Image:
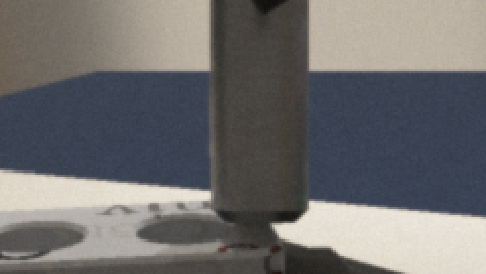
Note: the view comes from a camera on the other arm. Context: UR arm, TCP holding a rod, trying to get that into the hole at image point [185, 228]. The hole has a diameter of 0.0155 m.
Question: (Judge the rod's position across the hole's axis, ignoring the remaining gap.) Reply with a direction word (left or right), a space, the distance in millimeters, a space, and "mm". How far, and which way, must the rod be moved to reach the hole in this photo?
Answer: left 11.5 mm
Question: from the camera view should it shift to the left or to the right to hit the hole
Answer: to the left
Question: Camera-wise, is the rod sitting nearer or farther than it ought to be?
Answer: nearer
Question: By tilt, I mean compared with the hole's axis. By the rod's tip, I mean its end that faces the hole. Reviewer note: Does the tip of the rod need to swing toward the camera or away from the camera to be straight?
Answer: The tip needs to swing 12° away from the camera.
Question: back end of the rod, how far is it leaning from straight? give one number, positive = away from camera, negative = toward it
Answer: +12°
